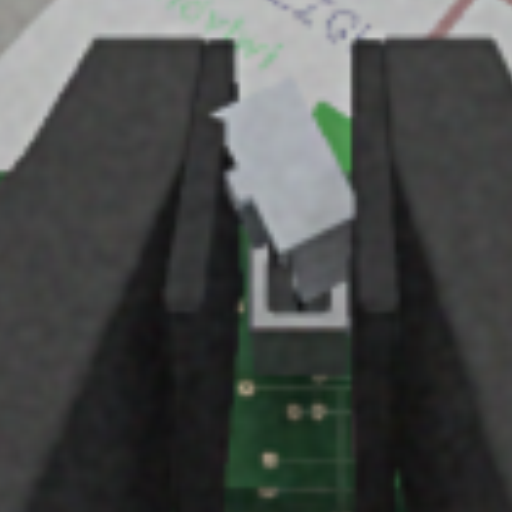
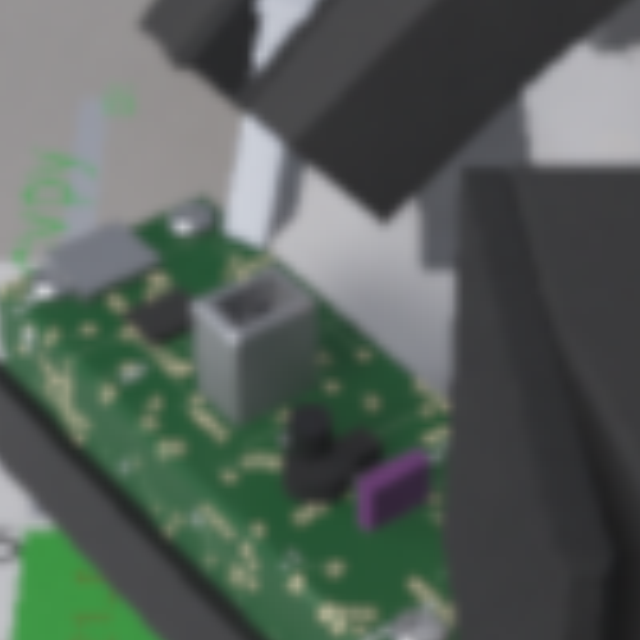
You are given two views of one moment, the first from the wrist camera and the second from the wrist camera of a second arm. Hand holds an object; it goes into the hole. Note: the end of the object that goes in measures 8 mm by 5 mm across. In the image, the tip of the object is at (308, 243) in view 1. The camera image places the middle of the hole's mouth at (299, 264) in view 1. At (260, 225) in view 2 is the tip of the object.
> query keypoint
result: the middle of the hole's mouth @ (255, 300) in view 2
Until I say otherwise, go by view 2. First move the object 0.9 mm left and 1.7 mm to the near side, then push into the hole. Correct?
No. Swing the object's back end 10.6° left and 5.0° to the near side, pivoting on its bottom. Twist it 26.1° clockwise, as seen from its back end. Then make that move, and guide it straight in.
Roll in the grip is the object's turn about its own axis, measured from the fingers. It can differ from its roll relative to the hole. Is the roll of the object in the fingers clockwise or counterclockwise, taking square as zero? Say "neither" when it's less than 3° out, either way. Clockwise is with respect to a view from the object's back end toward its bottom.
counterclockwise
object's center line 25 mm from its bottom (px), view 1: (290, 177)
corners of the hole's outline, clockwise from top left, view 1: (267, 217), (332, 217), (332, 313), (265, 313)
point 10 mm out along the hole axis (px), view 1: (297, 219)
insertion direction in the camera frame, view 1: [0.00, 0.47, 0.88]
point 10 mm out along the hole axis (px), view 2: (252, 228)
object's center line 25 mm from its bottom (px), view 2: (299, 24)
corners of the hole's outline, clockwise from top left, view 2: (209, 302), (271, 273), (300, 298), (237, 328)
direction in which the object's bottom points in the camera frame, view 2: [-0.14, 0.84, 0.52]
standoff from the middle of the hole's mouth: 9.1 mm
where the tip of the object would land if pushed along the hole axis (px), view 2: (262, 290)
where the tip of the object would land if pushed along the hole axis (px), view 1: (310, 283)
